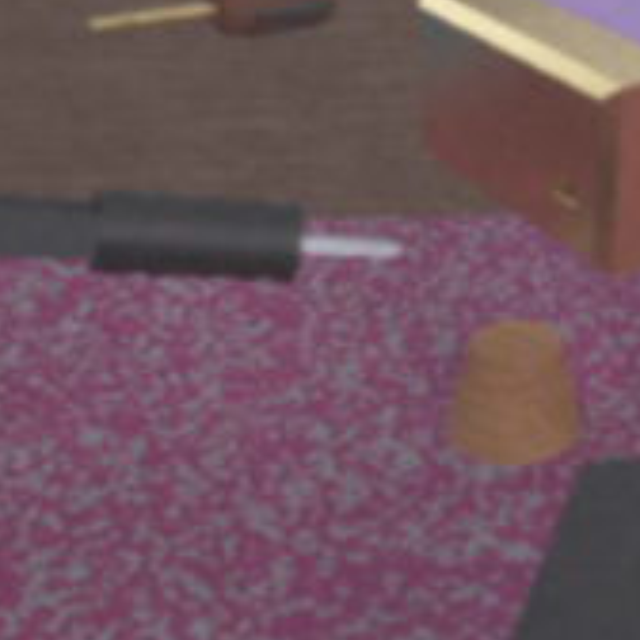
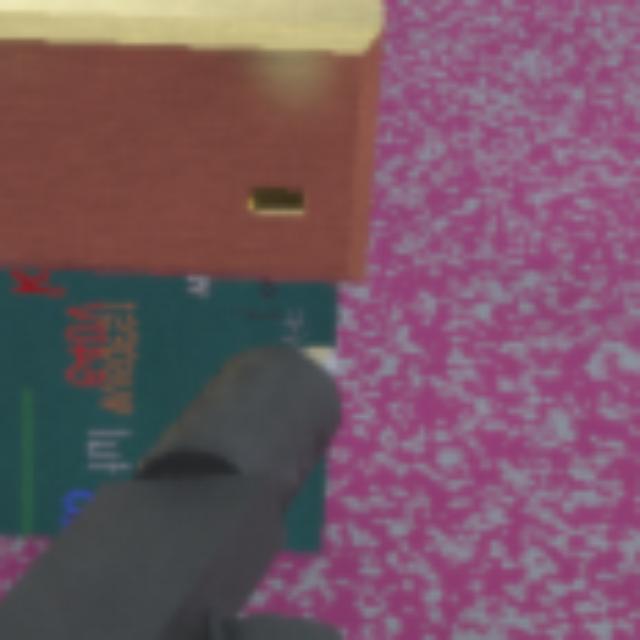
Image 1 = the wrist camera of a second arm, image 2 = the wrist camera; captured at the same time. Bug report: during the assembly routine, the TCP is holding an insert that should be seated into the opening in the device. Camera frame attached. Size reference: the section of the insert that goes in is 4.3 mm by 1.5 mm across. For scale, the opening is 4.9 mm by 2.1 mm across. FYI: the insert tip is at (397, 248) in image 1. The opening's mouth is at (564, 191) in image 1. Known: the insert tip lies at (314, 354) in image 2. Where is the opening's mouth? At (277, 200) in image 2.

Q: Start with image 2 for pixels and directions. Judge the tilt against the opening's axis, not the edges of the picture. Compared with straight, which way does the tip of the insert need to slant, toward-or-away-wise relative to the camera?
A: Toward the camera
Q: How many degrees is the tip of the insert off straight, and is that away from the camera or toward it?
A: 13°, away from the camera
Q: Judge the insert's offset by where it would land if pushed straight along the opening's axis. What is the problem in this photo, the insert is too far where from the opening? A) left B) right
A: B
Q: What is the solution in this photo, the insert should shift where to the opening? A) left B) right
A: A
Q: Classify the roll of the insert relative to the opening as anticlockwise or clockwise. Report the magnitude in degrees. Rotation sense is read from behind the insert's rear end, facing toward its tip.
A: Can't tell exactly from this view: probably between 9 degrees anticlockwise and 39 degrees anticlockwise. I'd look again from closer, or from another side.
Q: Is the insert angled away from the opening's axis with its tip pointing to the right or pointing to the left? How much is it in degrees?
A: right, 15 degrees
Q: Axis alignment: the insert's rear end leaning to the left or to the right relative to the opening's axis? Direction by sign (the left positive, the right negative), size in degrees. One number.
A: 15
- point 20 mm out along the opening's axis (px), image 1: (432, 224)
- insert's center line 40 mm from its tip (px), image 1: (29, 226)
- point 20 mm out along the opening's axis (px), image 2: (278, 309)
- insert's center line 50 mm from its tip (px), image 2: (116, 613)
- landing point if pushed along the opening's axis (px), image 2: (309, 204)
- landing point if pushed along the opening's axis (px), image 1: (576, 201)
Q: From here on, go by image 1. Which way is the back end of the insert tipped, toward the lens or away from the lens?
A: Away from the lens
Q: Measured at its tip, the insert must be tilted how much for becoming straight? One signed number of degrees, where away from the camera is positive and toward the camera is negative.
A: +8°
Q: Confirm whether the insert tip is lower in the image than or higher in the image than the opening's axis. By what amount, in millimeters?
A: lower, 1.7 mm
